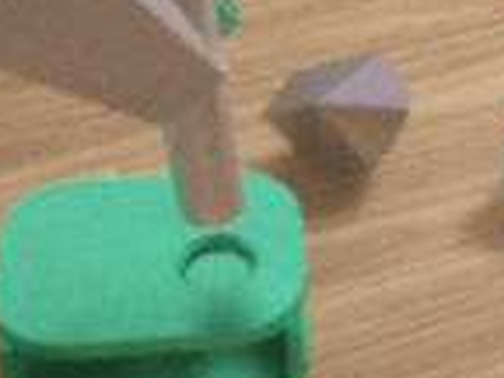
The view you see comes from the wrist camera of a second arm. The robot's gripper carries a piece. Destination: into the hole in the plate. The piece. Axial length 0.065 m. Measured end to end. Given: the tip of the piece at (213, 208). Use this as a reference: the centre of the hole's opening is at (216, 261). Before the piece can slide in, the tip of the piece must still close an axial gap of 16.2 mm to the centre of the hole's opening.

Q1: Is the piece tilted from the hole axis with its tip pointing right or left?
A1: right
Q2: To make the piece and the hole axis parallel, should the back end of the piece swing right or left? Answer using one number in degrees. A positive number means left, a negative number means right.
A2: -4
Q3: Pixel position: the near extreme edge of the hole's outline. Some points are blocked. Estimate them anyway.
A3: (219, 285)
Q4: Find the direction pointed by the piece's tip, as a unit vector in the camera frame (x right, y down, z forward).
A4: [0.07, 0.76, 0.64]
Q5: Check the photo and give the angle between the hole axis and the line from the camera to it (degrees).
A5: 46°
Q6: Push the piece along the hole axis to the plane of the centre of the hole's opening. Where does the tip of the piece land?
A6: (218, 264)
